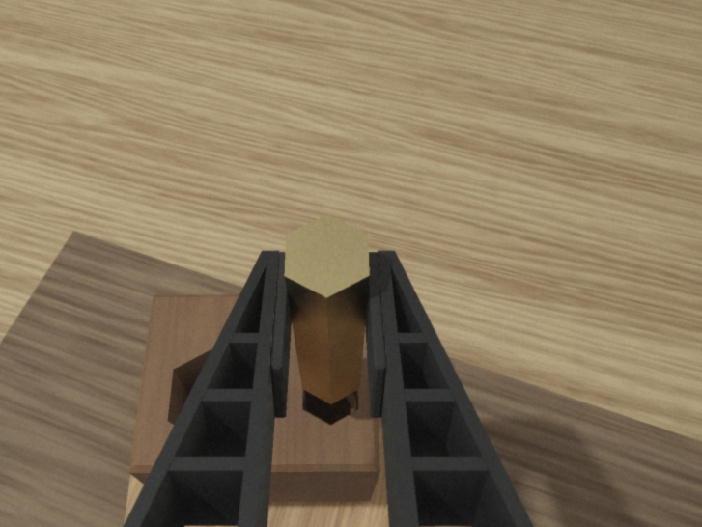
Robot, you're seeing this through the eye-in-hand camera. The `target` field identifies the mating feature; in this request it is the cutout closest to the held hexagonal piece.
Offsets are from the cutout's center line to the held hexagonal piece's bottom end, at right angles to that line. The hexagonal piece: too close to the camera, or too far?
Too far
